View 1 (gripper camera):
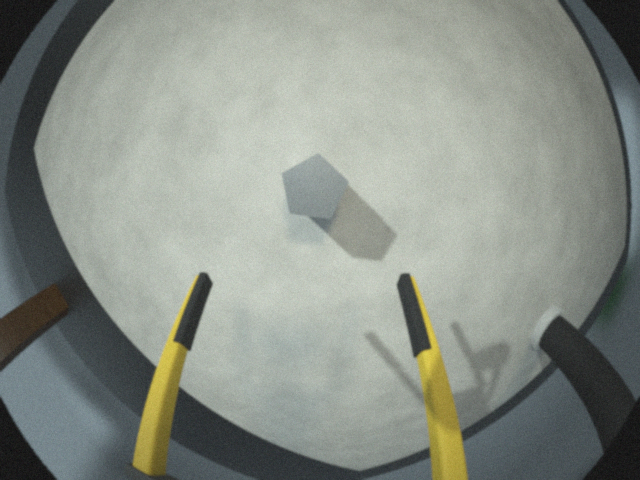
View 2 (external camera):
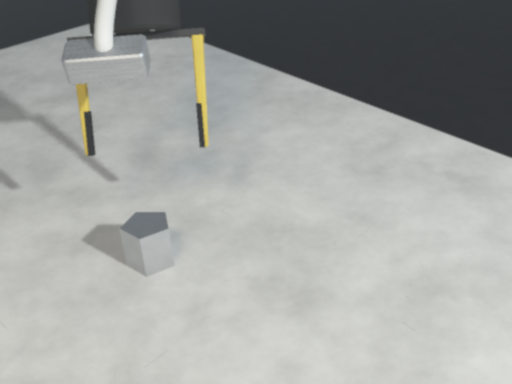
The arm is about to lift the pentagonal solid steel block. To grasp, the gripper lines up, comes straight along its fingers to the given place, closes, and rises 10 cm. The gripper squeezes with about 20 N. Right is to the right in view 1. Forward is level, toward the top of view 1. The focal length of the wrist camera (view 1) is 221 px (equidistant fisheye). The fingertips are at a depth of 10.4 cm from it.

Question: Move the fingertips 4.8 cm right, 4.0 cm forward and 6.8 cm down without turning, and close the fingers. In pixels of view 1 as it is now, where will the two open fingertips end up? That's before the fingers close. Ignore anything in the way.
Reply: [309, 188] and [430, 191]

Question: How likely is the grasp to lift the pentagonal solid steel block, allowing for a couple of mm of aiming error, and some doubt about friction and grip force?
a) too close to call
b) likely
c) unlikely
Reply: c
